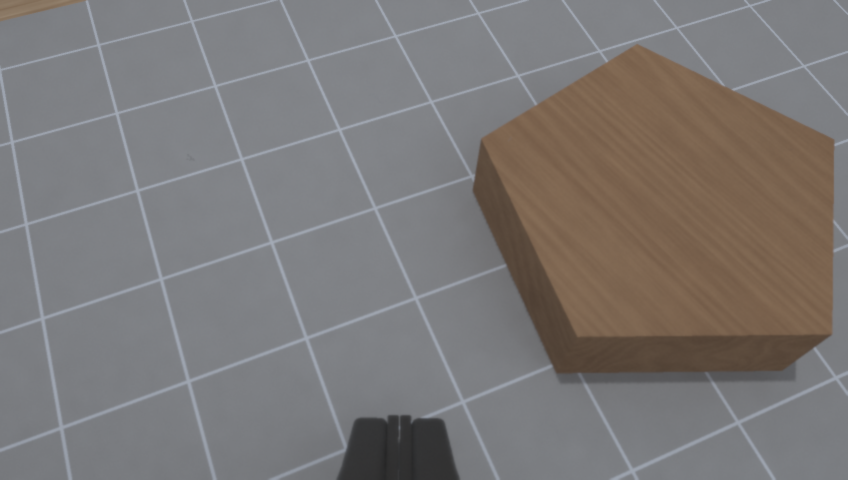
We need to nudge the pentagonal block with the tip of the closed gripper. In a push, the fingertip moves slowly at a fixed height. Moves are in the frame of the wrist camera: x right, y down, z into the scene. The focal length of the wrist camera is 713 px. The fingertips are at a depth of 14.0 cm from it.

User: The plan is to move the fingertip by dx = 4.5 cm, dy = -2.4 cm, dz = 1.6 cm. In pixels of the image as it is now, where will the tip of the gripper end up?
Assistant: (608, 314)

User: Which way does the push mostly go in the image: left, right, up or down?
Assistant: right

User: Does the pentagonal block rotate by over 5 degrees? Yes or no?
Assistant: Yes

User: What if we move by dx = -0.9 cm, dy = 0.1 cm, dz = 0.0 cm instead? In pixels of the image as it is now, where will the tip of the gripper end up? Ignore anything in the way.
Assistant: (351, 448)

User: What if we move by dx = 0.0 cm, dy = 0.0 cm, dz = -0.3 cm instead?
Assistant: (398, 449)

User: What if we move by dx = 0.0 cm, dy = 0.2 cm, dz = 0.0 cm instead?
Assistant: (399, 455)
